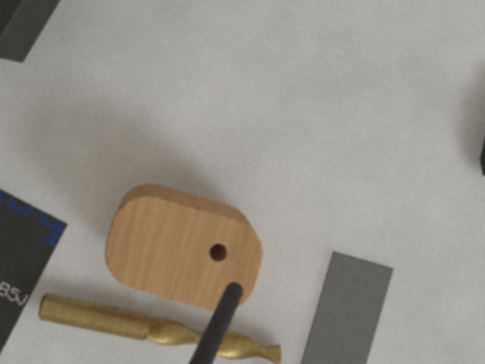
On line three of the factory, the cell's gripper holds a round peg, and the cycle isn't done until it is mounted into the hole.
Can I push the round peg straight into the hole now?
Not yet. Swing the round peg's back end 18 deg to the right and 13 deg toward the top of the picture, pivoting on its tip. Move the round peg 1.6 mm to the left and 0.9 mm toward the top of the picture. Then slide it straight in.
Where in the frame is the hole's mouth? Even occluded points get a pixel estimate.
(218, 252)
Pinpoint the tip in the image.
(234, 289)
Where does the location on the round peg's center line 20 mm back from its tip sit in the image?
(217, 327)
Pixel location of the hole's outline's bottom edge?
(218, 261)
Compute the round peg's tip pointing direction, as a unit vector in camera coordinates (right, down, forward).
[0.30, -0.22, 0.93]
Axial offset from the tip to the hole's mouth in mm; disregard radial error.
Unclear from nearly end-on: about 30 to 56 mm. A look from the side would help.
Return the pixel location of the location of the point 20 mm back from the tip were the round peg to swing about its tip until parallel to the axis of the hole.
(242, 311)
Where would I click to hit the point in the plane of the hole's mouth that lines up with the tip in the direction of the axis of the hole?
(223, 255)
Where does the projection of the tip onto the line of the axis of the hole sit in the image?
(229, 286)
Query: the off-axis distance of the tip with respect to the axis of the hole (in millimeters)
1.9 mm
